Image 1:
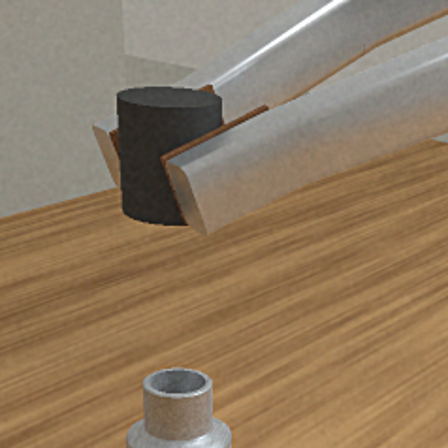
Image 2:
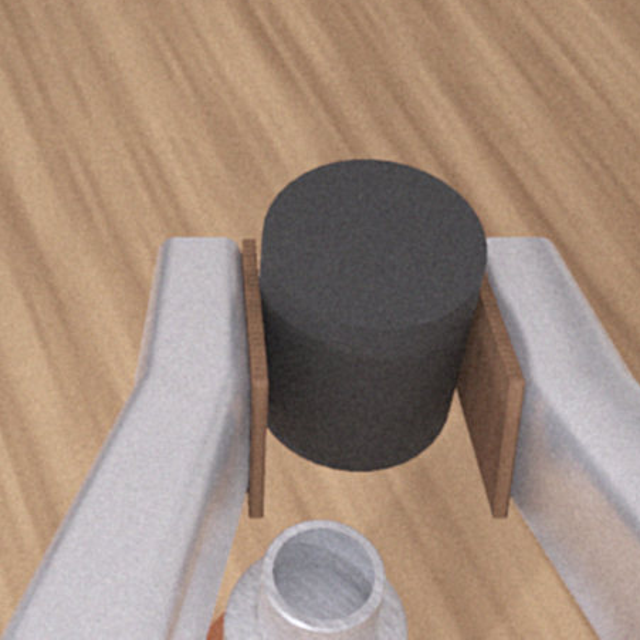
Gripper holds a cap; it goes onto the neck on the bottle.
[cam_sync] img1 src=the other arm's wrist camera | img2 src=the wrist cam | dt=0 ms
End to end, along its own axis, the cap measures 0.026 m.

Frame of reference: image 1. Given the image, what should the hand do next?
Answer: It's lined up and straight, so push it straight on.

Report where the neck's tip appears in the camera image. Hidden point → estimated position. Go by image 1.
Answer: x=177, y=381

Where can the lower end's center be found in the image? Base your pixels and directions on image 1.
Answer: x=172, y=211

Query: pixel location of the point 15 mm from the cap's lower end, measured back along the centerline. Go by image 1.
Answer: x=171, y=145

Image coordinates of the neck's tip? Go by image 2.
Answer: x=323, y=572

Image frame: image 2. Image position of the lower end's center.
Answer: x=351, y=388

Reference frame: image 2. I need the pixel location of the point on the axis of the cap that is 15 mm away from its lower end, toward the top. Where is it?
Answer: x=364, y=305

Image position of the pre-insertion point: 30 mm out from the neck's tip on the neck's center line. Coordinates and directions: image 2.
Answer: x=341, y=450

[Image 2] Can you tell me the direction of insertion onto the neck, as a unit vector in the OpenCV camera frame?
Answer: [0.00, 0.67, 0.75]

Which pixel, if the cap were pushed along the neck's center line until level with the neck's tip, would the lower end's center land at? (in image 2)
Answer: x=323, y=574

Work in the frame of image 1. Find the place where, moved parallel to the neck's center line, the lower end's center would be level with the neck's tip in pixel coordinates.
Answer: x=178, y=381
